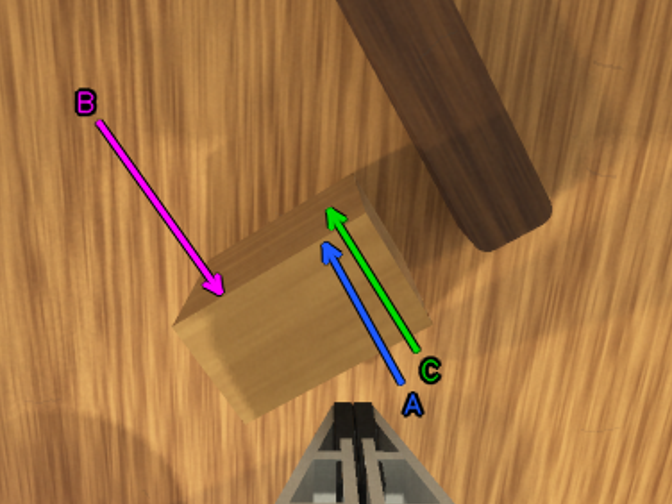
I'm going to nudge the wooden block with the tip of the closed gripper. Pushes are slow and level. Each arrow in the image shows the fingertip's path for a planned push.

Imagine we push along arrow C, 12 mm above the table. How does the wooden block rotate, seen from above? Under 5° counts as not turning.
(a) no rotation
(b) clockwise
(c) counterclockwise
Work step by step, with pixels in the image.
The push goes from [416, 350] to [330, 211].
In the image, it goes mostly up.
The center of mass is at [303, 287]. Projected to the push's height, it's at [304, 271].
The push's line passes right of the center of mass.
Pushing up, right of the center of mass, turns it counterclockwise.
Answer: c
